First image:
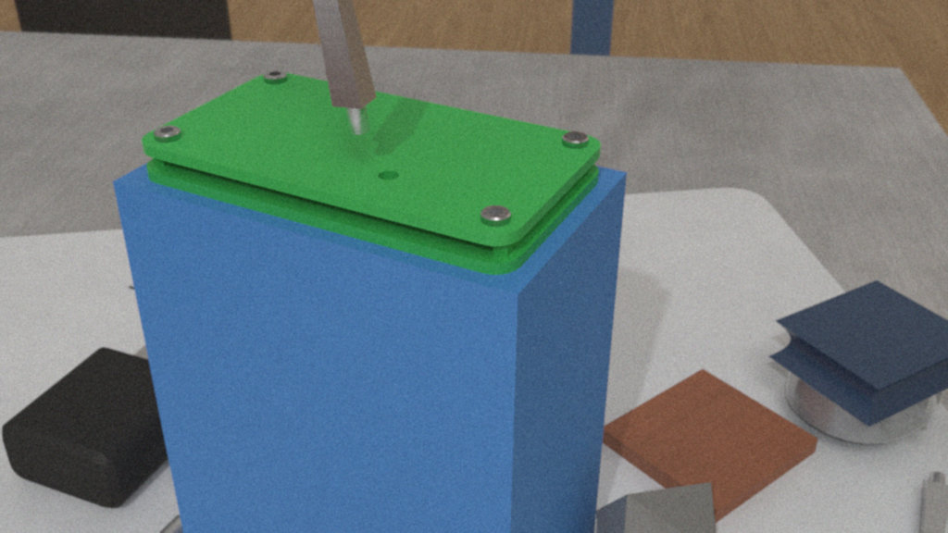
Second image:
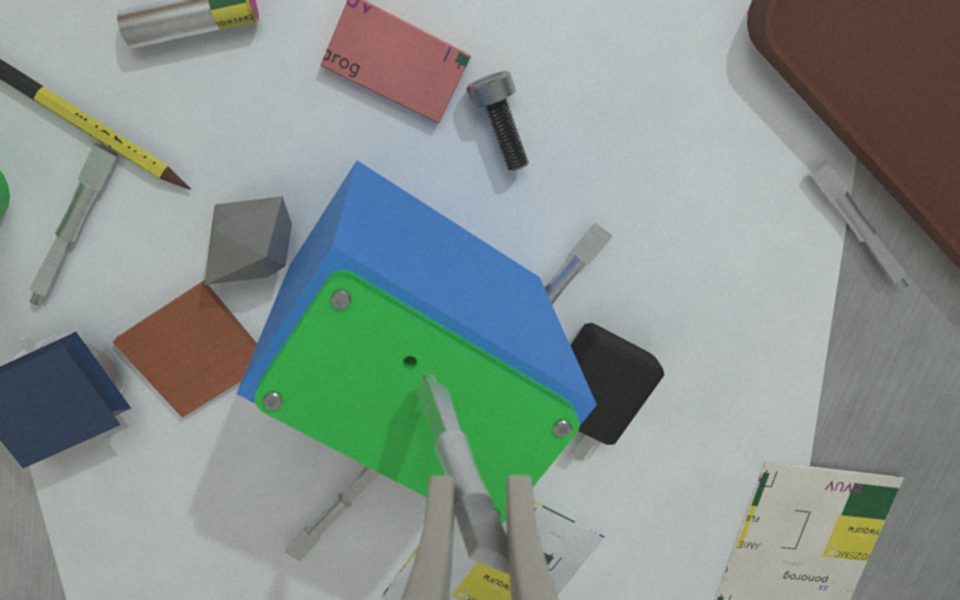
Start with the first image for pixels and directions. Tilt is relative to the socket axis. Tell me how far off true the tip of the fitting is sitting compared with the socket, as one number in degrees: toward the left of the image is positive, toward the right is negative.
-8°

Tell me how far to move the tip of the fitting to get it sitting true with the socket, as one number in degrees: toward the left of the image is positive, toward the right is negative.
8°

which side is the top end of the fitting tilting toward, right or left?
left

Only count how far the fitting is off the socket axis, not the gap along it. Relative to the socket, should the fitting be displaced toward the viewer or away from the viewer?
Toward the viewer

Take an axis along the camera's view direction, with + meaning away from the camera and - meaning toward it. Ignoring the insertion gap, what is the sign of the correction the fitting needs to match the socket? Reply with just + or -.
-

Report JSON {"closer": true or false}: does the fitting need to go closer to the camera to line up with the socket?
{"closer": true}

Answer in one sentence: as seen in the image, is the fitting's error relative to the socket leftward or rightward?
Its error is leftward.

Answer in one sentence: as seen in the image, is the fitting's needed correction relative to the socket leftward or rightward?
Its needed correction is rightward.

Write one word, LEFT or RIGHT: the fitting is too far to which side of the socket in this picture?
LEFT
